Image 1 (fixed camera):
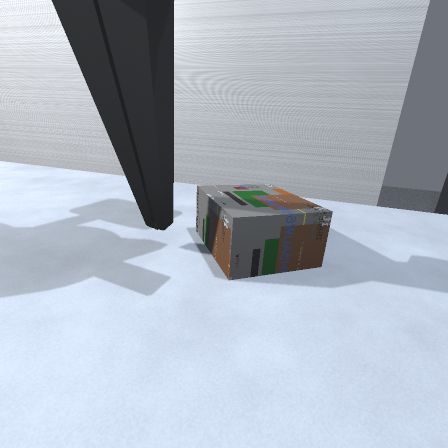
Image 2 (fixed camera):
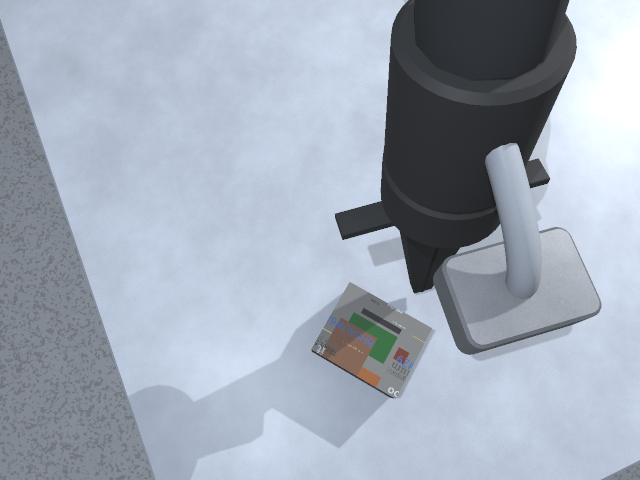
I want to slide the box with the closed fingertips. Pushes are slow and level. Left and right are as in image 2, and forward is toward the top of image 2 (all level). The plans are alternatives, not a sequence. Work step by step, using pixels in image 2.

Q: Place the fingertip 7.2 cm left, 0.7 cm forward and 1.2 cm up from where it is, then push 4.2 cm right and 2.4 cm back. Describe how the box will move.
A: Center of mass: (370, 340)
Path: (326, 275) to (383, 307)
Looking along the push, its line passes 2.5 cm left of the center of mass.
Pushing on the left turns it clockwise.
Answer: It slides, and turns clockwise by about 35° (seen from above).

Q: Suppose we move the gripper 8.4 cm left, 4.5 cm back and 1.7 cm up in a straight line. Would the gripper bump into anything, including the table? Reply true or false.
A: Path of the gripper's tip: (420, 287) to (310, 345)
Height above the table: 1.3 cm to 3.0 cm
After 2.4 cm, a finger hits the box at (388, 307).
Answer: true

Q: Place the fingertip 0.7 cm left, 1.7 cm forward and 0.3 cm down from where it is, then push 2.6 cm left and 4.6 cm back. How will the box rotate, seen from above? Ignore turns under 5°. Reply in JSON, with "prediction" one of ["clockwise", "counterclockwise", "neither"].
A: Center of mass: (370, 340)
Path: (410, 265) to (378, 324)
The line of the push goes through the center of mass.
That leaves almost no lever to turn it.
Answer: {"prediction": "neither"}

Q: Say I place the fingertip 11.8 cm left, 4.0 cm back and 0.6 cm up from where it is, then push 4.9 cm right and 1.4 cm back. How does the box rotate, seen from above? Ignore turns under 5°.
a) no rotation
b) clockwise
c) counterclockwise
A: Center of mass: (370, 340)
Path: (264, 339) to (331, 358)
Looking along the push, its line passes 2.0 cm right of the center of mass.
Pushing on the right turns it counterclockwise.
Answer: c

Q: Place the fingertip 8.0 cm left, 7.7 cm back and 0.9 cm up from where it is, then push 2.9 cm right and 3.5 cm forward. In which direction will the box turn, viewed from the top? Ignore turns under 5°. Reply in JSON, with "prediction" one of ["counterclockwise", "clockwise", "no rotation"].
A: Center of mass: (370, 340)
Path: (316, 391) to (356, 341)
Looking along the push, its line passes 0.7 cm left of the center of mass.
Pushing on the left turns it clockwise.
Answer: {"prediction": "clockwise"}
